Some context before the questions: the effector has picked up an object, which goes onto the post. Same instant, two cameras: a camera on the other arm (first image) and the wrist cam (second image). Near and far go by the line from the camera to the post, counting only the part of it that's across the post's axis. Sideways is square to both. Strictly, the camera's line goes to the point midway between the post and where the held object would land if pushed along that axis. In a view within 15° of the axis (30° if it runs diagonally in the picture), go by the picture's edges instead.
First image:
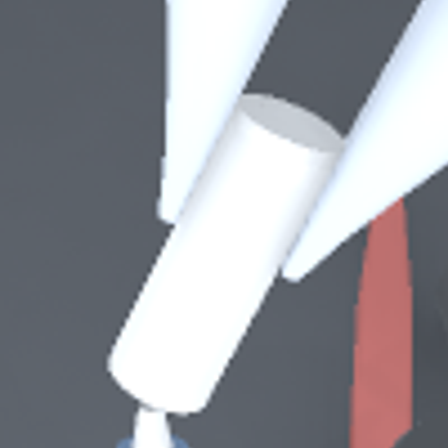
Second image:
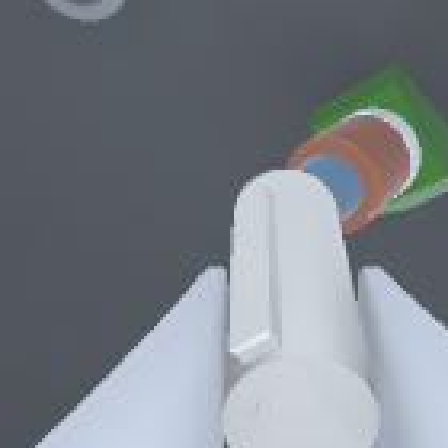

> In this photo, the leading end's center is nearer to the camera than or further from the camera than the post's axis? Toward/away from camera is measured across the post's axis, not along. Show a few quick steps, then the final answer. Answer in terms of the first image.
The first image: leading end at [156, 381], post at [150, 407]
The second image: leading end at [285, 215], post at [290, 215]
Let g be the gap along the axis, d the offset away from the first image's camera, and s the offset to the right in the first image
s ≈ 1.0 mm
In the first image it looks 4.0 mm out along the axis: 0.94 g + 0.35 d = 4.0
In the second image it looks -0.5 mm across the axis (down is positive): -0.84 d + 0.54 s = -0.5
Solving: g = 3.8 mm, d = 1.2 mm
Answer: further

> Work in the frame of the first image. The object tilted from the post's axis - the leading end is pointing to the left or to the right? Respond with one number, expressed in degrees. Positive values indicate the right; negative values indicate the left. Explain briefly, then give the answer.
Leading end at [156, 381]
30 mm back along its center line: [239, 222]
If it were straight, that would be at [149, 195]
The difference has a component of 88.3 px to the right
At about 6.83 px/mm, that's 88.3 / 6.83 = 12.9 mm
Its tail end leans asin(12.9 / 30) = 25° that way, so its leading end points to the left
Answer: -25

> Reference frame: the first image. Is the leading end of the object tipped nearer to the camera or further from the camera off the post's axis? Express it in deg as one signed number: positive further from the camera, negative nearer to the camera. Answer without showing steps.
+12
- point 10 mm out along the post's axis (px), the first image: [148, 347]
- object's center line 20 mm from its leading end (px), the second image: [290, 283]
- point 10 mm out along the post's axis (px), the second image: [263, 236]
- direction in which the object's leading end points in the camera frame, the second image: [0.00, -0.32, 0.95]
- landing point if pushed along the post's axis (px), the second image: [295, 208]
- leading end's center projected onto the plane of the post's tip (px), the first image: [157, 404]

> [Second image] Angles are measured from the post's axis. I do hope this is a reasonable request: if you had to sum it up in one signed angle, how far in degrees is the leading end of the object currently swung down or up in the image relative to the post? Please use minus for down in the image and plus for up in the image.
+23°

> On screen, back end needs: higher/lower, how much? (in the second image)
Higher, 23°
